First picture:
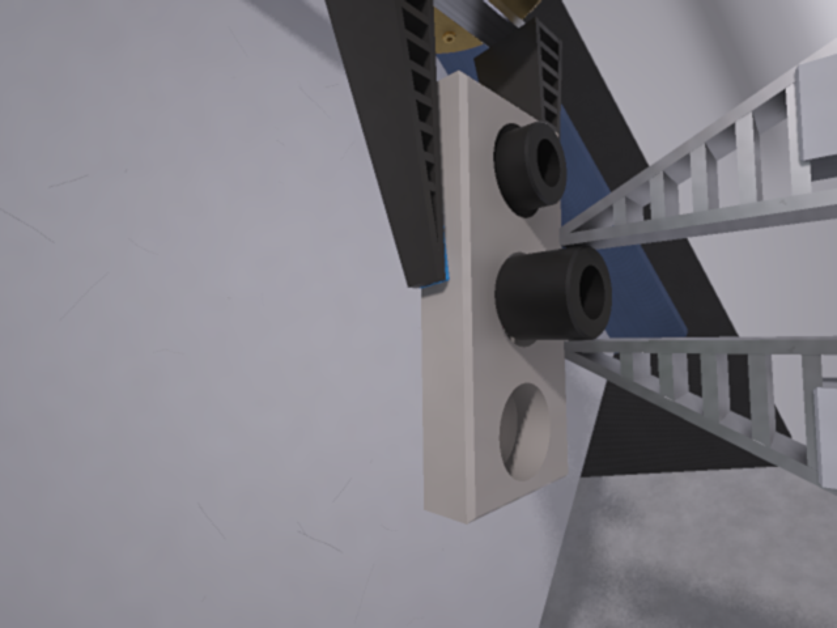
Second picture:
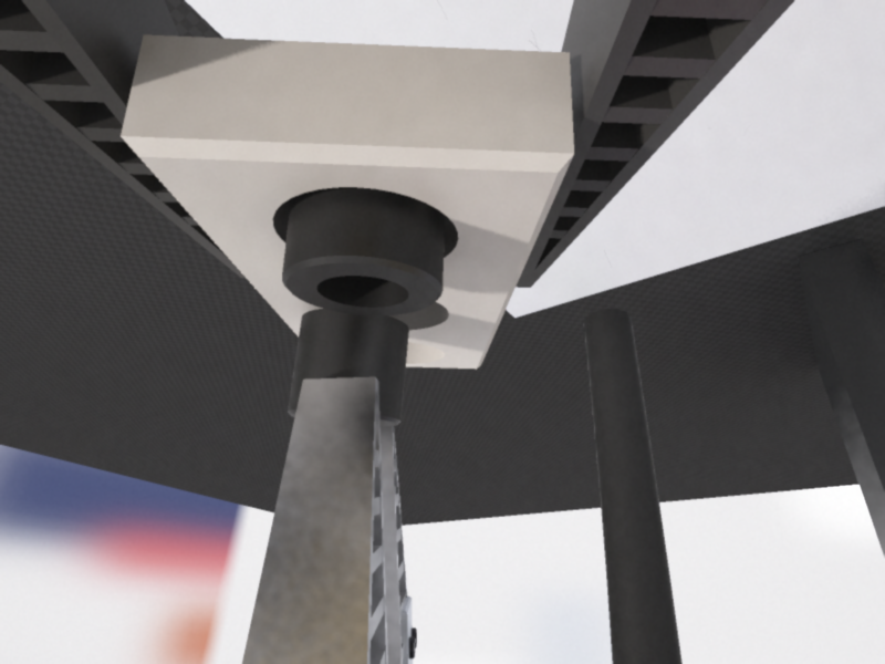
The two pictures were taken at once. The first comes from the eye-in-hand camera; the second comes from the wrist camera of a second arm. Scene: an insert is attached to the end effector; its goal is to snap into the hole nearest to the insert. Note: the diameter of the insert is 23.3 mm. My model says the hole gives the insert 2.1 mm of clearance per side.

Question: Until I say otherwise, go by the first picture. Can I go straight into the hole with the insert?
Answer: Not yet. Swing the insert's rear end 2.5 degrees farther from the camera, pivoting on its leading end. Move the insert 6.4 mm farther from the camera. Then slide it straight in.
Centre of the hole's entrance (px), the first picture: [523, 299]
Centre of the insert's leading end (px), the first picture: [520, 297]
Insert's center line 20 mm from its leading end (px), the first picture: [589, 292]
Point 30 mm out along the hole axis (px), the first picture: [630, 291]
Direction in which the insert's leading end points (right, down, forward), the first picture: [-0.69, 0.04, 0.72]
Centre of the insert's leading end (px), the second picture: [356, 325]
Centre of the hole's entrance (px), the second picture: [386, 313]
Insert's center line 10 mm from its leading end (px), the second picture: [350, 370]
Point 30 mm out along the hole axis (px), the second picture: [378, 452]
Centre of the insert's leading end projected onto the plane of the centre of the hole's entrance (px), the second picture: [357, 312]
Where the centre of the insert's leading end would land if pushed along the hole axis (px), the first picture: [511, 298]
